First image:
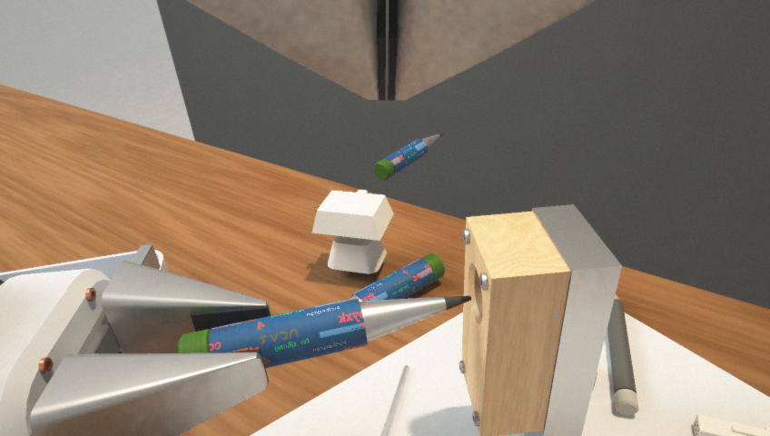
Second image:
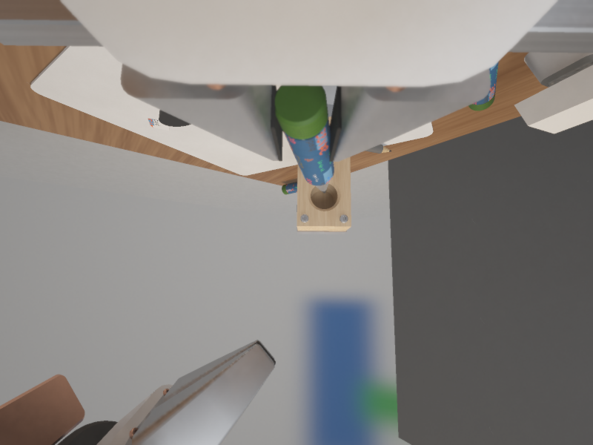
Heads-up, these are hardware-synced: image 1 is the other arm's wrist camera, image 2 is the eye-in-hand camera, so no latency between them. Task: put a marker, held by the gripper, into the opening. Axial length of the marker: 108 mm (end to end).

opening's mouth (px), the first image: [475, 293]
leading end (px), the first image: [470, 297]
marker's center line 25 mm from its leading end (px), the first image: [408, 311]
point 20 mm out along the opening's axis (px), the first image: [424, 298]
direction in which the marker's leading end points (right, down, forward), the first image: [0.97, -0.18, 0.16]
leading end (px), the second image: [324, 192]
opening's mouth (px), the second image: [324, 195]
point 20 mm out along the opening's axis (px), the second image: [326, 187]
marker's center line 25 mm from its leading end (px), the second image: [321, 181]
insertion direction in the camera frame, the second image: [-0.01, 0.14, 0.99]
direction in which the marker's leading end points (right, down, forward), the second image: [0.14, 0.16, 0.98]
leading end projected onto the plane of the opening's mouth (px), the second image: [324, 192]
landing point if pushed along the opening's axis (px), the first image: [475, 297]
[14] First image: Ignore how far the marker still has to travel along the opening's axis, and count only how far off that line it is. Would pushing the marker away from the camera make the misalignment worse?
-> Yes
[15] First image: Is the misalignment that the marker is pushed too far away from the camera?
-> Yes
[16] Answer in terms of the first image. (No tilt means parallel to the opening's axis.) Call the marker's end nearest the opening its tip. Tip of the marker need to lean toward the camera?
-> Yes
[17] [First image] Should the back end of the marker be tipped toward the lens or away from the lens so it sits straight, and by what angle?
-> Away from the lens, 5.9°
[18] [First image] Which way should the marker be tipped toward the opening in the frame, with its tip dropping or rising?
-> dropping
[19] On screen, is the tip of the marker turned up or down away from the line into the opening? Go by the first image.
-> up
